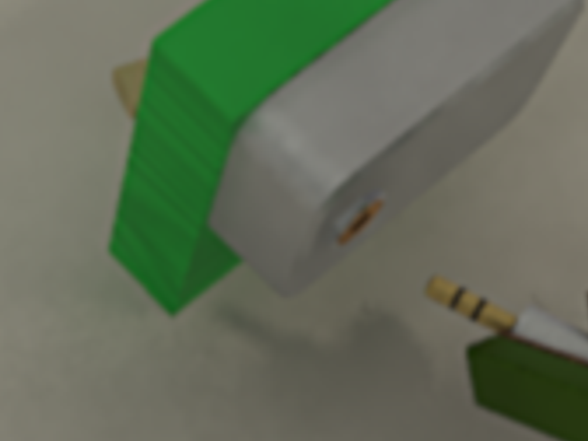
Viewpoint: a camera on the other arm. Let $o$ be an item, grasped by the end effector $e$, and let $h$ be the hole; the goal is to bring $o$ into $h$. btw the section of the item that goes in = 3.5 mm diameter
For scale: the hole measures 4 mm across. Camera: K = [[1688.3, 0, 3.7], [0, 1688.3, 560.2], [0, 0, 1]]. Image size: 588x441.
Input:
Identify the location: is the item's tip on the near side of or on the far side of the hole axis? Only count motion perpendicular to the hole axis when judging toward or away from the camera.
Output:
Far side

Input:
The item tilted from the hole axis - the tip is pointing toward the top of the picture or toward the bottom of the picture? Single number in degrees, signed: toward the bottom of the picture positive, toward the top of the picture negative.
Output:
16.2

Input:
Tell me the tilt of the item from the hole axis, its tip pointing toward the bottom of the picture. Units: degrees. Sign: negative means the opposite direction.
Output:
16.2

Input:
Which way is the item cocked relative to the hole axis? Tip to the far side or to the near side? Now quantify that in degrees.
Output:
Hard to tell from this view: probably between 23.0 degrees to the near side and 10.0 degrees to the far side. A closer look or another angle would help.
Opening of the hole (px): (360, 222)
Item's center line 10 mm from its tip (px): (489, 316)
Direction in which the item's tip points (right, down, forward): [-0.84, -0.50, 0.22]
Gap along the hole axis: 11.6 mm
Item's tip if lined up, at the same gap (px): (417, 278)
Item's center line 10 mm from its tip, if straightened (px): (477, 331)
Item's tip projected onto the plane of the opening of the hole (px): (373, 229)
